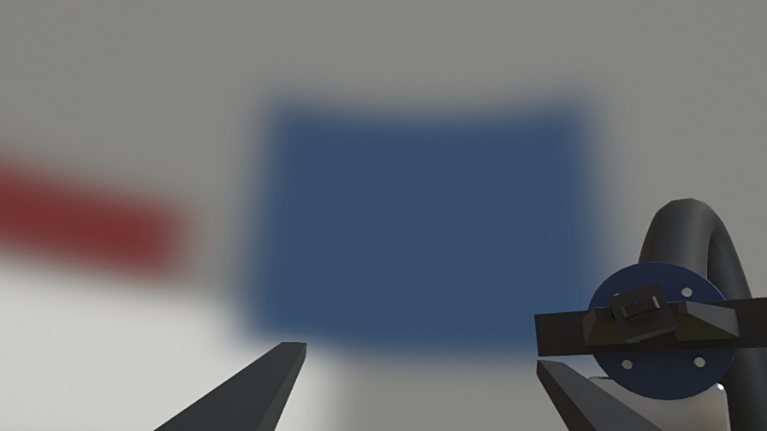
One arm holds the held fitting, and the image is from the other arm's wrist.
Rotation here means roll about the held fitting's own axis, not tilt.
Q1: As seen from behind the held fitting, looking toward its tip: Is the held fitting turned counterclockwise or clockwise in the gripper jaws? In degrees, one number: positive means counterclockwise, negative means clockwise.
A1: -14
